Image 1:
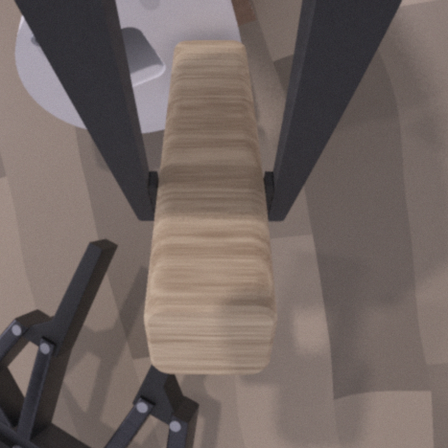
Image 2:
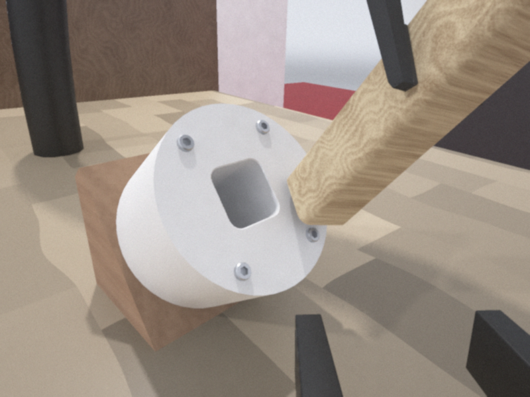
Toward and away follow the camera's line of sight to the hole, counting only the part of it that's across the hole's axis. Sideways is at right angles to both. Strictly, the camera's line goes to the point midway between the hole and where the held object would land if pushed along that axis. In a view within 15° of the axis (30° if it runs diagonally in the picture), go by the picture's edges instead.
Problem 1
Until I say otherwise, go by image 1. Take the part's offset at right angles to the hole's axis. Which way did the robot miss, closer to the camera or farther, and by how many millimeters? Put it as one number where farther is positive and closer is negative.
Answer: +3 mm

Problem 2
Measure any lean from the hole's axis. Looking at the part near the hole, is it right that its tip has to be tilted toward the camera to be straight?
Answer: Yes

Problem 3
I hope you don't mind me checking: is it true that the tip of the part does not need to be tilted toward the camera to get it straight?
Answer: No

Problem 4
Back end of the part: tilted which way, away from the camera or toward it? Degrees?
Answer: Toward the camera, 15°

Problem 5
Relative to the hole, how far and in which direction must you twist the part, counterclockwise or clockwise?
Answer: Twist it 22° counterclockwise.

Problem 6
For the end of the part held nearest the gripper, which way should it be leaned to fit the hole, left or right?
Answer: right

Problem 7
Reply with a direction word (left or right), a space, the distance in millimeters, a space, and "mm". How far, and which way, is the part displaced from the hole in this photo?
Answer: right 32 mm

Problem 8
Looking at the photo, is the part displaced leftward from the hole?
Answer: No
